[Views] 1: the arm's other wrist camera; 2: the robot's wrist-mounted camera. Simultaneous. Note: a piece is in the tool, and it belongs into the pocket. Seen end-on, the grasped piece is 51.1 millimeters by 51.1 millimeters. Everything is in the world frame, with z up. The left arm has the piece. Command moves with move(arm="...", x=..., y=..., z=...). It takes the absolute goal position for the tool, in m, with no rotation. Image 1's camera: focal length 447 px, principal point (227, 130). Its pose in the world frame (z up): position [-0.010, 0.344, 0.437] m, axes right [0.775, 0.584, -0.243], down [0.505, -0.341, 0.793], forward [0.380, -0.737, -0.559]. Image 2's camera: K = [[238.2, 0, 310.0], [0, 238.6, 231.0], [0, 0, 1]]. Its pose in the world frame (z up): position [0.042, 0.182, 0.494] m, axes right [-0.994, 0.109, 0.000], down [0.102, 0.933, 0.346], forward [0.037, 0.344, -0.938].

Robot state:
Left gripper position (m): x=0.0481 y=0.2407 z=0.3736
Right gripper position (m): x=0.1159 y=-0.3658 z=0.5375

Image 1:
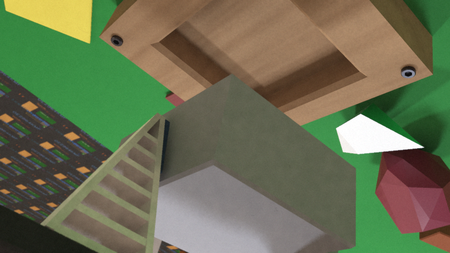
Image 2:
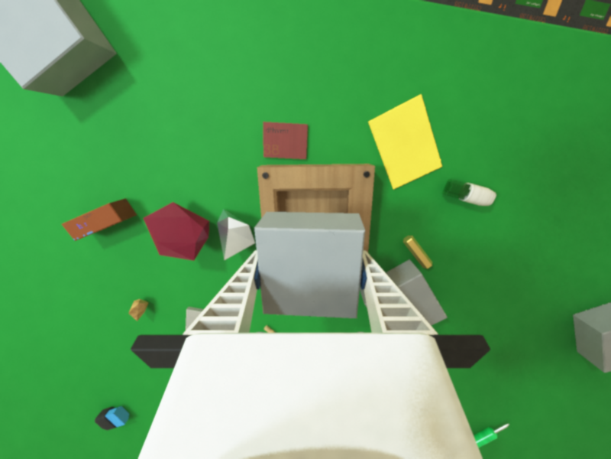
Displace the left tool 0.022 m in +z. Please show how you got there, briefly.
Now at x=0.0481 y=0.2407 z=0.3736
Move by x=0.0000 y=0.0000 z=0.0220
x: 0.0481 + 0.0000 = 0.0481
y: 0.2407 + 0.0000 = 0.2407
z: 0.3736 + 0.0220 = 0.3956
Answer: move(arm="left", x=0.0481, y=0.2407, z=0.3956)
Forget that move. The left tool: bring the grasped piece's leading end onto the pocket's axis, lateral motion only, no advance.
move(arm="left", x=0.0469, y=0.2377, z=0.3736)
